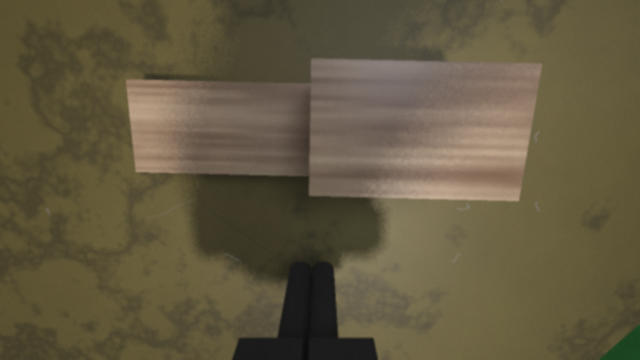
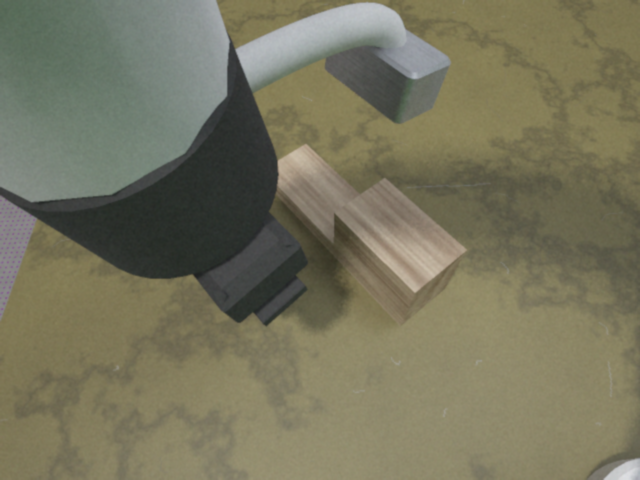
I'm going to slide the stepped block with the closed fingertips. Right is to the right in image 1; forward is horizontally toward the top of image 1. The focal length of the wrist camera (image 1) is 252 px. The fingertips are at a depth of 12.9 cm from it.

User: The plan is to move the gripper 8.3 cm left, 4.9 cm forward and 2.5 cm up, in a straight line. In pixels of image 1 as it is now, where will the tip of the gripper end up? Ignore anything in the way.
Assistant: [92, 195]

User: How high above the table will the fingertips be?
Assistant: 3.8 cm

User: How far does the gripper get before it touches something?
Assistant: All the way

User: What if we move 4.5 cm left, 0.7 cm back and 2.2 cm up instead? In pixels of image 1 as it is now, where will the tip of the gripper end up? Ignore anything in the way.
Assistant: [206, 320]
